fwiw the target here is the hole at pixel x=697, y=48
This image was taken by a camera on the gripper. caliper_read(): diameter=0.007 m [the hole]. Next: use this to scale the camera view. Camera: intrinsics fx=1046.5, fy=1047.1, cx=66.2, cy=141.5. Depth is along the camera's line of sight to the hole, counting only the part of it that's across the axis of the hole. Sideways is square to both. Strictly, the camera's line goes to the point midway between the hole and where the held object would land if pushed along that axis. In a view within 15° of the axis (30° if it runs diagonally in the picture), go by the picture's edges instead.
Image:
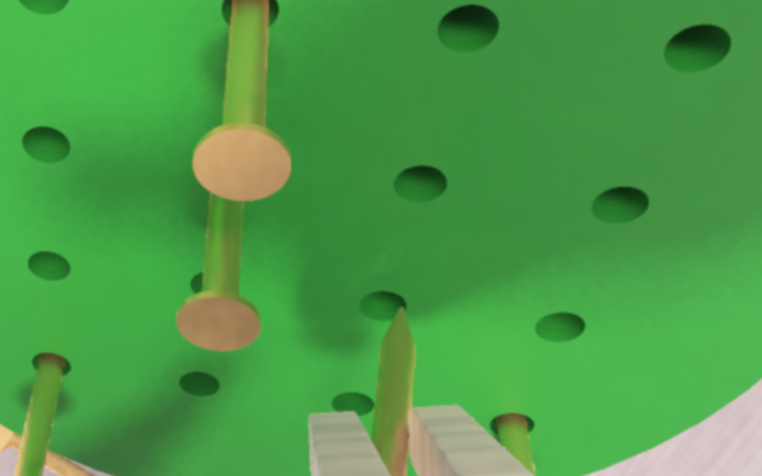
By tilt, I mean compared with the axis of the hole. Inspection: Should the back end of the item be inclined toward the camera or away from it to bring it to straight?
The back end should be inclined 3.5° away from the camera.

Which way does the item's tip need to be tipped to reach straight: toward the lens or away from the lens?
Toward the lens, by 3.5°.

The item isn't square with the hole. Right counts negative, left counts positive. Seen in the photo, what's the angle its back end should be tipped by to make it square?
-7.1°

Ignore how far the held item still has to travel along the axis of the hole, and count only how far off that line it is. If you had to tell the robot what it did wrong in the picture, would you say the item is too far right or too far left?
I'd say it's too far left.

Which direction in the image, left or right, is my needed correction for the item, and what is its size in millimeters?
Right, 41 mm

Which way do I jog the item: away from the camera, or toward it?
toward

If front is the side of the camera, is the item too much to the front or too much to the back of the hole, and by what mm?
Too much to the back, 27 mm.

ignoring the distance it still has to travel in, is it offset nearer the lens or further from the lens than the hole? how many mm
further from the lens, 27 mm
